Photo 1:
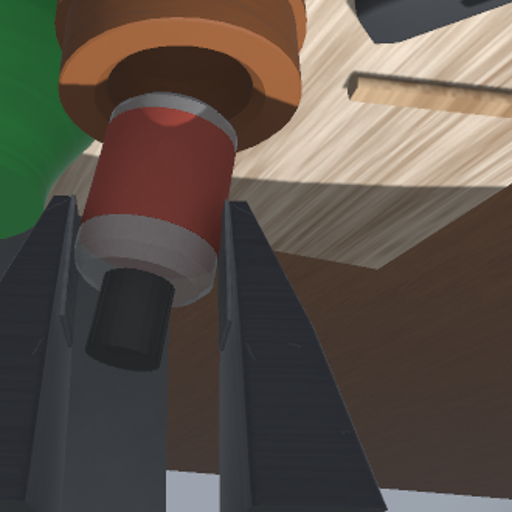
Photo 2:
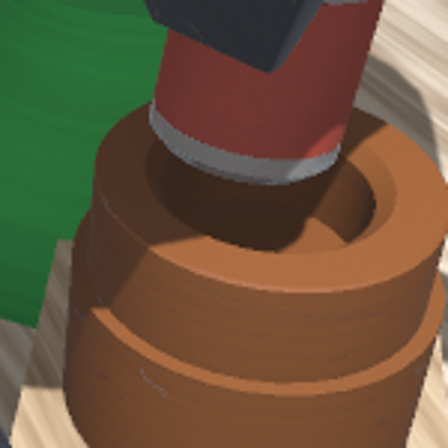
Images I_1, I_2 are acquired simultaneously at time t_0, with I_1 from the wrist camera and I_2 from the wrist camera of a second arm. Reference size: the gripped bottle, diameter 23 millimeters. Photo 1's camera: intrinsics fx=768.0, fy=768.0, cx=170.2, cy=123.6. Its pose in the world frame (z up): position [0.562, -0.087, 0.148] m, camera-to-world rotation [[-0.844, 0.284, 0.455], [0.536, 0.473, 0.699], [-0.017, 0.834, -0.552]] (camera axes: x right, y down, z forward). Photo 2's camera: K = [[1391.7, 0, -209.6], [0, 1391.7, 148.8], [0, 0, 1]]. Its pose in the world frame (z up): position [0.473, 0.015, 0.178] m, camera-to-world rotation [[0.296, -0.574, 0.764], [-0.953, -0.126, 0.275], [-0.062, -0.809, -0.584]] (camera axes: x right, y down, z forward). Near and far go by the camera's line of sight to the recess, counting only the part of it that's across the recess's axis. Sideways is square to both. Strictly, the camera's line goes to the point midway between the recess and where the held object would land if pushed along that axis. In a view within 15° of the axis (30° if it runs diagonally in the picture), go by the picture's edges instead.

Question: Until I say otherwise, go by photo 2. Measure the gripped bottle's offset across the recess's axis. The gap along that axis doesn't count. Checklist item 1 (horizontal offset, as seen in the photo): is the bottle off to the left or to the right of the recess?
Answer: Left

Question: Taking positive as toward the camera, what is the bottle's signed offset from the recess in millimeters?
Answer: -3 mm

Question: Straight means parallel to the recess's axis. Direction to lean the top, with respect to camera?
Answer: Toward the camera.

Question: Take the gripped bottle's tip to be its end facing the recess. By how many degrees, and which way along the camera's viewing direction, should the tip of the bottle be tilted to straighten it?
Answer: 9° away from the camera

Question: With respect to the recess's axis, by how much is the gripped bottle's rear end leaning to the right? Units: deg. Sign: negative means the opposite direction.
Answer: 5

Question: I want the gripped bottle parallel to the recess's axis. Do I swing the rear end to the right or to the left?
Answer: left
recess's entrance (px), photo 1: [179, 99]
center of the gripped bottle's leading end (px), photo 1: [175, 124]
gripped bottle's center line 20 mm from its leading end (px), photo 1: [153, 223]
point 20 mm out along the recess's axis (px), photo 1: [178, 201]
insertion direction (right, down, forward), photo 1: [0.02, -0.83, 0.55]
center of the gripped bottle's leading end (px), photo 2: [238, 145]
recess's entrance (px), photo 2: [267, 176]
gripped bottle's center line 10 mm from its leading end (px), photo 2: [257, 75]
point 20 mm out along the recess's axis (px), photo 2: [291, 39]
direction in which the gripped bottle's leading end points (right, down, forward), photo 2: [-0.07, 0.87, 0.49]
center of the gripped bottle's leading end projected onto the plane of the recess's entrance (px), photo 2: [236, 157]
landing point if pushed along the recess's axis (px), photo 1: [175, 115]

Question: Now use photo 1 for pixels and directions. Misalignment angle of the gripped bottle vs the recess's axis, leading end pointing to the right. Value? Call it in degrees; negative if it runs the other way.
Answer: 10

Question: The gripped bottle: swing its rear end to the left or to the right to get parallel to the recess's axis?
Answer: right

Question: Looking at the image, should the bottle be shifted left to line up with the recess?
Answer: No
